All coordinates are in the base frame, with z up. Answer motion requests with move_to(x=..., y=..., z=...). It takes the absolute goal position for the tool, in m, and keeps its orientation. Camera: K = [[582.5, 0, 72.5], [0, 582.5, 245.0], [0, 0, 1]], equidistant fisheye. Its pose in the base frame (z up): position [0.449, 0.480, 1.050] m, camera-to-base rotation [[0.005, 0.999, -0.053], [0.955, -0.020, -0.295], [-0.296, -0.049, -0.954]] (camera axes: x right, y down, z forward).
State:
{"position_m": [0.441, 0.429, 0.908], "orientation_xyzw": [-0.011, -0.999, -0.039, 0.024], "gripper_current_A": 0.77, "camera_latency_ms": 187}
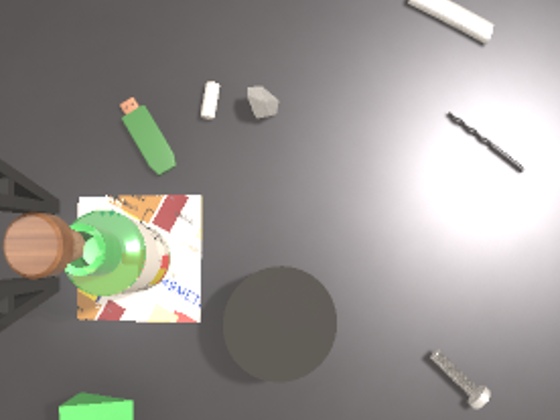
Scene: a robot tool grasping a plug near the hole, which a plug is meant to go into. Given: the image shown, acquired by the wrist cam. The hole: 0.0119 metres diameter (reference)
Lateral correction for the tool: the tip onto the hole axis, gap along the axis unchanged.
move_to(x=0.441, y=0.424, z=0.908)
